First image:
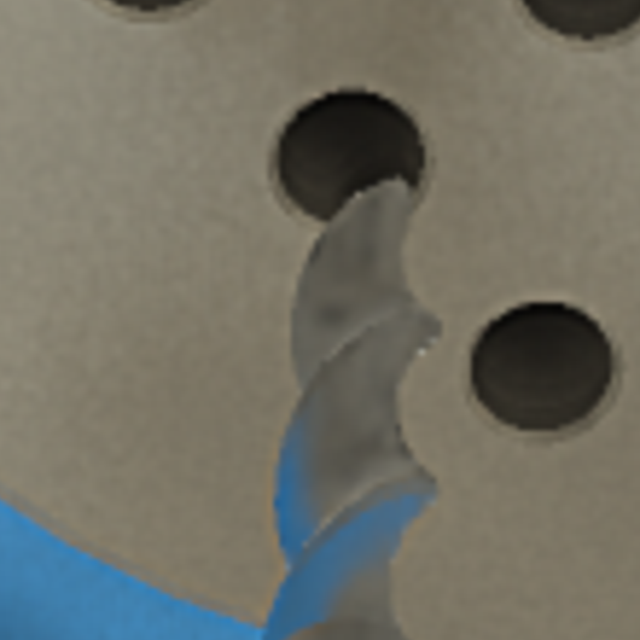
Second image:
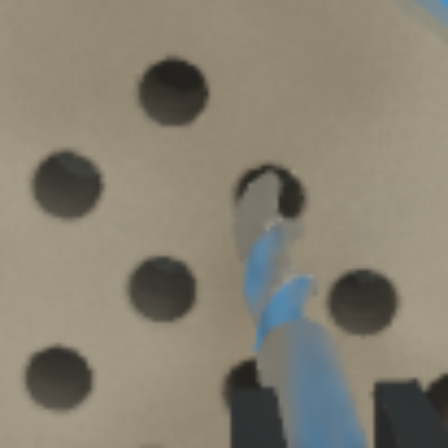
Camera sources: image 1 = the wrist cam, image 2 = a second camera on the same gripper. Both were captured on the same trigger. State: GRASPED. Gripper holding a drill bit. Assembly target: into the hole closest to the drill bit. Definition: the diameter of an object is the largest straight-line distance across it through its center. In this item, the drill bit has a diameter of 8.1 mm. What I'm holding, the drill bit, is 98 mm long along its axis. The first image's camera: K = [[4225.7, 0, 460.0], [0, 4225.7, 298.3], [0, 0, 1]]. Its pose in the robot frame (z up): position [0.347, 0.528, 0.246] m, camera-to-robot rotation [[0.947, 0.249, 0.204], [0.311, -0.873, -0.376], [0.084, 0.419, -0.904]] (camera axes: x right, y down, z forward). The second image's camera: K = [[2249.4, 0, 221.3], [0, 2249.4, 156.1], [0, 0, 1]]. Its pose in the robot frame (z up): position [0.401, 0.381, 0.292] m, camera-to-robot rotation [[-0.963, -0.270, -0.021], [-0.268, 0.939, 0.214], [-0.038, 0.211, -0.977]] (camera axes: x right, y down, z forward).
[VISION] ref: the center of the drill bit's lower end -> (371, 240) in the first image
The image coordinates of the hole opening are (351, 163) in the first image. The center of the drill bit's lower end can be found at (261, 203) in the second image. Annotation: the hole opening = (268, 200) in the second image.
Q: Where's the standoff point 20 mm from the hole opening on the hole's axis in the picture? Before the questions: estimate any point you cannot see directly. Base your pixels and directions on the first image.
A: (374, 311)
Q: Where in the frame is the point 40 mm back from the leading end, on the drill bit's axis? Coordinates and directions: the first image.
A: (355, 555)
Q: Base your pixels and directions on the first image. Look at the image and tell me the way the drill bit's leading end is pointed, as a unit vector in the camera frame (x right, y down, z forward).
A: [0.00, -0.38, 0.93]
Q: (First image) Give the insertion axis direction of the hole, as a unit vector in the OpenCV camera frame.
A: [-0.08, -0.42, 0.90]
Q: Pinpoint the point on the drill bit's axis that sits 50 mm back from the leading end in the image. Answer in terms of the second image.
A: (295, 343)
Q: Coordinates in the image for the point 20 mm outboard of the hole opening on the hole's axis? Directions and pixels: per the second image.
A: (265, 240)
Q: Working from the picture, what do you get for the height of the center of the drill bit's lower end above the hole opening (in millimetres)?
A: 7.6 mm
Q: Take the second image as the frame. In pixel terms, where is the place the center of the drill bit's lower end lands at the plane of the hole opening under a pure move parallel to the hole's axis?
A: (263, 188)
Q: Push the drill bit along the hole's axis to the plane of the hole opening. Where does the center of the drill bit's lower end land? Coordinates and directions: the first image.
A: (363, 186)
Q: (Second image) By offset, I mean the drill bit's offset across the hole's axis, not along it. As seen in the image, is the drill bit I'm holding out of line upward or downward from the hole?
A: upward
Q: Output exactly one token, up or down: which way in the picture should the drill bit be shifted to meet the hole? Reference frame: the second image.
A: down
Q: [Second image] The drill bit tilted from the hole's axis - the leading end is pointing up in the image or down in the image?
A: Up
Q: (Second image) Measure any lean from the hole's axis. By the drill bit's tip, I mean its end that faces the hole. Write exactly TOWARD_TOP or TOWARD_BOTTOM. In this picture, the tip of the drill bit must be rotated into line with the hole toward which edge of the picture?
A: TOWARD_BOTTOM
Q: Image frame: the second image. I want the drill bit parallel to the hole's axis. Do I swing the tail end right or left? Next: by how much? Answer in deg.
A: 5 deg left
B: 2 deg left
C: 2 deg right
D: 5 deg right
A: A
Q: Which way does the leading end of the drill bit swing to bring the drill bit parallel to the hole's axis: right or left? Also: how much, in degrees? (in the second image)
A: Right, 5 deg
